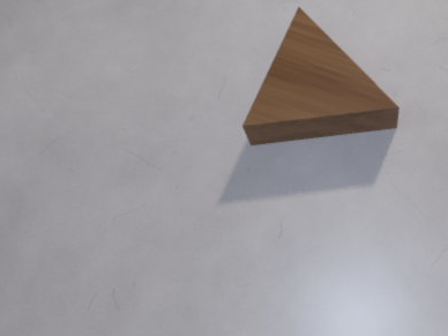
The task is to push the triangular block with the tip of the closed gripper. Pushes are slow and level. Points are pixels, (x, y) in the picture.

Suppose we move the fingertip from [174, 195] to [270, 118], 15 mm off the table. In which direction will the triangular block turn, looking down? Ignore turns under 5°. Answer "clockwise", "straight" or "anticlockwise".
straight
